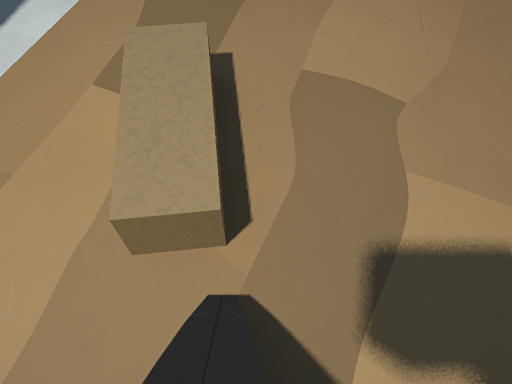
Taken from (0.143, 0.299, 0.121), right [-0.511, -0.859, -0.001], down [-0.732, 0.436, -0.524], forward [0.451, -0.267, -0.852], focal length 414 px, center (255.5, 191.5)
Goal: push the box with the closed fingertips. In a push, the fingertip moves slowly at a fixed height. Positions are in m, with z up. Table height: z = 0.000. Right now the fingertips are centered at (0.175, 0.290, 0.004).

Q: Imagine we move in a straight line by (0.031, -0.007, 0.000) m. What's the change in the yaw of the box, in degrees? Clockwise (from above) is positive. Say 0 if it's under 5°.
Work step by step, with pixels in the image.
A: The push goes from (223, 313) to (196, 216).
In the image, it goes mostly up.
The center of mass is at (172, 129). Projected to the push's height, it's at (176, 142).
The push's line passes through the center of mass.
Pushing up, through the center of mass, slides it with almost no turn.
Answer: 0

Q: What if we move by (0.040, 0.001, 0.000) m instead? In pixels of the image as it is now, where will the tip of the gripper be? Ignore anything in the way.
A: (160, 207)
